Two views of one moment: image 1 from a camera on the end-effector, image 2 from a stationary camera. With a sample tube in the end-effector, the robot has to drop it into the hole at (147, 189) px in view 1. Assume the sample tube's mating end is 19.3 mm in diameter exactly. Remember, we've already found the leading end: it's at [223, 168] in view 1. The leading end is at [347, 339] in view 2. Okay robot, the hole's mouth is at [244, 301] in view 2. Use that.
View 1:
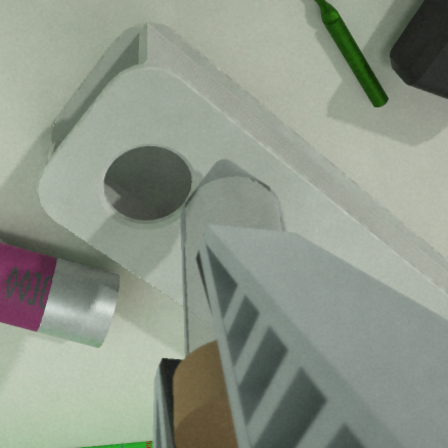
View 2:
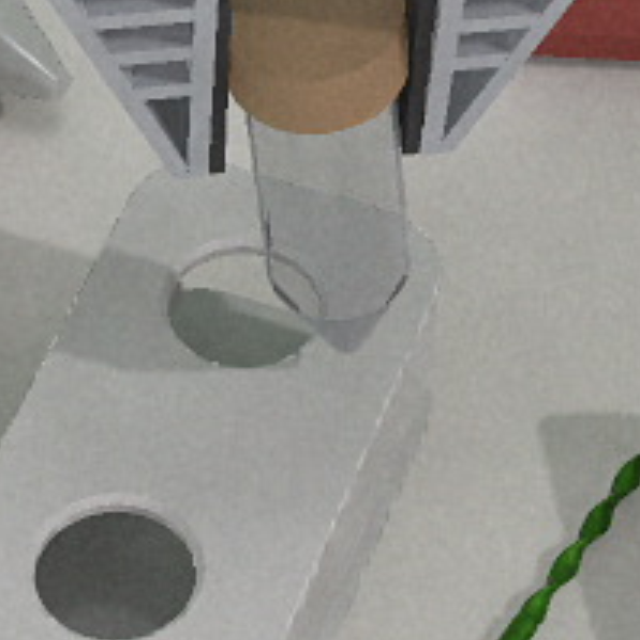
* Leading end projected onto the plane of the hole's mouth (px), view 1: [220, 152]
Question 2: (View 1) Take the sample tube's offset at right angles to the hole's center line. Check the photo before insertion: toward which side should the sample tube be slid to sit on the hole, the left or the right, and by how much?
The left, 17.5 mm
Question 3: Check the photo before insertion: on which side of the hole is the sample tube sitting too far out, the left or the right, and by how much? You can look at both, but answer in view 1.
The right, 17.5 mm
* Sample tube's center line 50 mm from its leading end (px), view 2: [321, 105]
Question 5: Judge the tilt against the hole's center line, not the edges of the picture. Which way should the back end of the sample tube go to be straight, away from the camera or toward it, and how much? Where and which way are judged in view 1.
Toward the camera, 5 degrees.
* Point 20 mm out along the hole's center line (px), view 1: [147, 235]
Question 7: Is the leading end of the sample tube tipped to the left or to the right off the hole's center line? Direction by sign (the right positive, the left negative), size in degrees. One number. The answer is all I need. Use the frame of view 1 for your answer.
+1
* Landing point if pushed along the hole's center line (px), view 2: [345, 373]
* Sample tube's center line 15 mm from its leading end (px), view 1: [228, 210]
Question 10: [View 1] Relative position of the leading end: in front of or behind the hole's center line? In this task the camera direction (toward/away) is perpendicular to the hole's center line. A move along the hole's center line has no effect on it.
In front
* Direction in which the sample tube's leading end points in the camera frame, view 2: [0.10, 0.67, 0.74]
